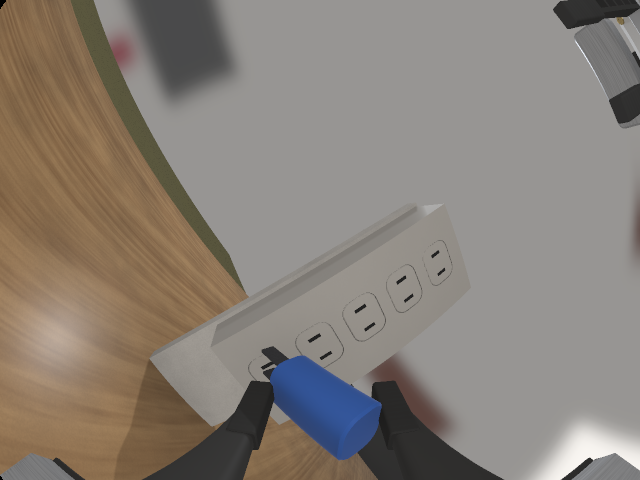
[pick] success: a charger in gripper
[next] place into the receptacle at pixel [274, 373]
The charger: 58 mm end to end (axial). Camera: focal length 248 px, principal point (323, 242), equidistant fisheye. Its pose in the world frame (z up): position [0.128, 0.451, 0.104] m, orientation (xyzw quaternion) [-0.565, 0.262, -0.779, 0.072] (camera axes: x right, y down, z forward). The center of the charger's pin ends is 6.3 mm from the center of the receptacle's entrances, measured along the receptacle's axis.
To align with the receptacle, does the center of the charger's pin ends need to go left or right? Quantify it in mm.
2 mm right

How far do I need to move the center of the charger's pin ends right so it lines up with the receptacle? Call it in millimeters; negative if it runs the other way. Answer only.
+2

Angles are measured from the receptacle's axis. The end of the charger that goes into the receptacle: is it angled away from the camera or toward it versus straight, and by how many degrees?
Toward the camera, 8°

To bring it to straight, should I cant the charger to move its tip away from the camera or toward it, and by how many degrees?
Tip away from the camera, 8°

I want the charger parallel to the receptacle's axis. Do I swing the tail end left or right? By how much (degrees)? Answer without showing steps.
25° left

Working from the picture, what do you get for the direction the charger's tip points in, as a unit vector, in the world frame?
[0.93, 0.14, -0.34]

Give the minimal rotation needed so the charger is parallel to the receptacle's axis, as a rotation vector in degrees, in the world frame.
[-3, -20, -17]

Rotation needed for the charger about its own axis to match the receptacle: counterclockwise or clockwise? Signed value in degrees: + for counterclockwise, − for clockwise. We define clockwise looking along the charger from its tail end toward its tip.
+29

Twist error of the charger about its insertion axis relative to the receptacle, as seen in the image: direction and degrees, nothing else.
clockwise 29°

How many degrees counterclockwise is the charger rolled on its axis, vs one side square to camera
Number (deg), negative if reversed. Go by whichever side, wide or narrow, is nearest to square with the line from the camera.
-35

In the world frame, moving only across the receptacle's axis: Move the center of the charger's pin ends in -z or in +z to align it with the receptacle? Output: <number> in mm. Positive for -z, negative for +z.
+3

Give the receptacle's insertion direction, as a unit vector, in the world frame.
[0.99, -0.15, 0.00]

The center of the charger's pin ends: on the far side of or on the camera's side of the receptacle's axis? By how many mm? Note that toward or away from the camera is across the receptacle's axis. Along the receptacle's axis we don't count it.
13 mm to the camera's side

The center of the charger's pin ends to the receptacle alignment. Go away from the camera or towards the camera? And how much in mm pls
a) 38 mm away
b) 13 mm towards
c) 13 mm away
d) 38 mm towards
c

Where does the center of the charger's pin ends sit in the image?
(267, 359)

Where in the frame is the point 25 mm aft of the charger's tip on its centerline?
(300, 388)

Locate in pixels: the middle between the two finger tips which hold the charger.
(323, 392)

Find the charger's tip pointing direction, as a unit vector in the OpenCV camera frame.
[-0.67, -0.13, 0.73]

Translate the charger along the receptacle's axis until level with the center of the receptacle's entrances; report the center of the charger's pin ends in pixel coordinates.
(266, 353)
